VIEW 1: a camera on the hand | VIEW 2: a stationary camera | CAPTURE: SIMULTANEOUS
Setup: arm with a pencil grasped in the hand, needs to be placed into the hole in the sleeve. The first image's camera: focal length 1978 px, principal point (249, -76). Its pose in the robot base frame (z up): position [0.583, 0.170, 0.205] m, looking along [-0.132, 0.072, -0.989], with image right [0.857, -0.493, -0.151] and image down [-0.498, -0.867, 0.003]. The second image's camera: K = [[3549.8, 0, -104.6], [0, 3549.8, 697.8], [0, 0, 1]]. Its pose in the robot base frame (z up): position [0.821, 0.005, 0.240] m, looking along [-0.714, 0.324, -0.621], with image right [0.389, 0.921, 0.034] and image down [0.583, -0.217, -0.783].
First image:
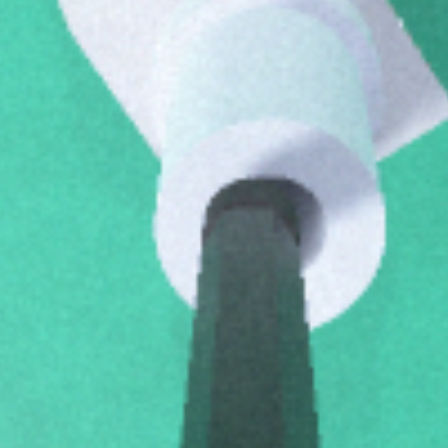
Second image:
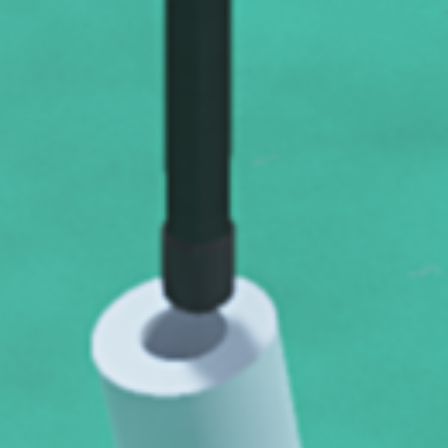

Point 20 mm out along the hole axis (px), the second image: (151, 179)
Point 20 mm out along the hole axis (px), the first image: (273, 335)
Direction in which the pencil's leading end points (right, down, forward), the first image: [0.00, -0.08, 1.00]
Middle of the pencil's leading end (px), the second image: (198, 296)
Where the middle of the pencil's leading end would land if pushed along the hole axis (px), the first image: (250, 207)
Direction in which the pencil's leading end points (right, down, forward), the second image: [0.06, 0.69, 0.72]

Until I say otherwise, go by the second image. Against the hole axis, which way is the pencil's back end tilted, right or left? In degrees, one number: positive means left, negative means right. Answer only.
-9

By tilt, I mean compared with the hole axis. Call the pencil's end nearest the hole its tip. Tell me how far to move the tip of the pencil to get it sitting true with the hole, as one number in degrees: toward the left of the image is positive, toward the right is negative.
-9°

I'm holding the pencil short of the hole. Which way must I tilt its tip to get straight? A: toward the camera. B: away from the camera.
A
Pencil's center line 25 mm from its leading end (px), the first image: (250, 306)
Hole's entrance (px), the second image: (183, 332)

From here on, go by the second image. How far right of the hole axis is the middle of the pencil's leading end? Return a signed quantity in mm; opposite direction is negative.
2.2

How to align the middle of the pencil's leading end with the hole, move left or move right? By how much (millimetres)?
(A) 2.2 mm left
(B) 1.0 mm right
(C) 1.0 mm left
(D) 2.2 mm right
A
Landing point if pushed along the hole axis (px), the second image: (203, 320)
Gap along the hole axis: 3.1 mm
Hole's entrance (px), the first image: (270, 228)
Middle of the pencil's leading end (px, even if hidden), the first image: (250, 221)

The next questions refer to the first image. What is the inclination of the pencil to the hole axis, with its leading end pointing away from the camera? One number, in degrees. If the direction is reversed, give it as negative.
9
